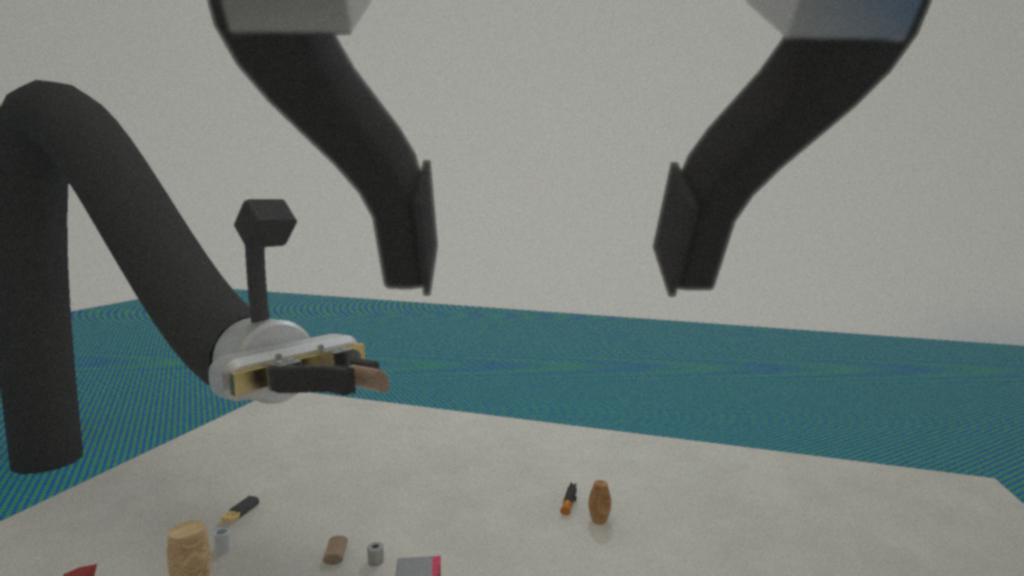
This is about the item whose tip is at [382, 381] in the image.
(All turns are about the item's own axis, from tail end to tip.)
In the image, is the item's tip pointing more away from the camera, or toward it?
toward

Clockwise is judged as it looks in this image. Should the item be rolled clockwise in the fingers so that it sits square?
yes

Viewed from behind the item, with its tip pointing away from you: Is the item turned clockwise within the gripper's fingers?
yes

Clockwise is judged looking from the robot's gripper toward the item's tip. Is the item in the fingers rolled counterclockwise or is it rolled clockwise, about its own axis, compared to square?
clockwise

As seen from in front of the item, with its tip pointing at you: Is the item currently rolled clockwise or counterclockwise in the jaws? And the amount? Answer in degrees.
26.5° counterclockwise
